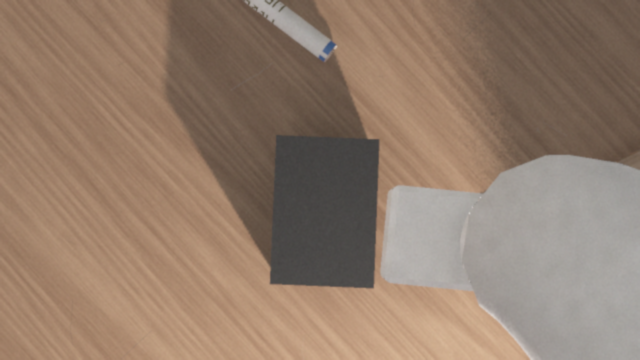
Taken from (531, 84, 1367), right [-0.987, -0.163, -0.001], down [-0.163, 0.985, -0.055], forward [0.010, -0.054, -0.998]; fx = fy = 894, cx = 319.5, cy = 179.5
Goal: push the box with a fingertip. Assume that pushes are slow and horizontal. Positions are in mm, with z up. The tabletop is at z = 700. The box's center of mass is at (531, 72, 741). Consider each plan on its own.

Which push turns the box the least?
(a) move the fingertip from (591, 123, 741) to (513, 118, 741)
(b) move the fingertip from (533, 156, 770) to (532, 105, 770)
(b)

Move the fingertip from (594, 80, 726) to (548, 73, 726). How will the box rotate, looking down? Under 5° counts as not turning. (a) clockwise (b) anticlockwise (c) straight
c

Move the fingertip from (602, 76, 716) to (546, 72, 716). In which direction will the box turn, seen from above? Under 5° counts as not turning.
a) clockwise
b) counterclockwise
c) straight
c
